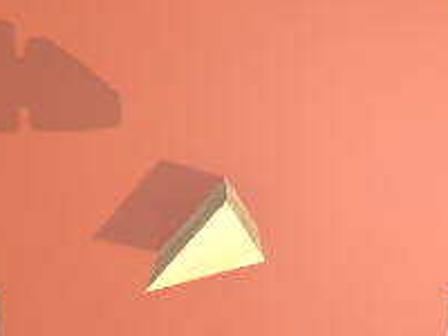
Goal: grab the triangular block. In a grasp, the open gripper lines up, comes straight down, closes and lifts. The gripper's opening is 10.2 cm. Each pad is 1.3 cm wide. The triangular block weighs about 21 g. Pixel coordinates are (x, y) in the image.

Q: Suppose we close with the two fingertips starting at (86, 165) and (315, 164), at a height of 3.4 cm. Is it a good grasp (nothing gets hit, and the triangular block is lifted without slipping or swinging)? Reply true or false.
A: false
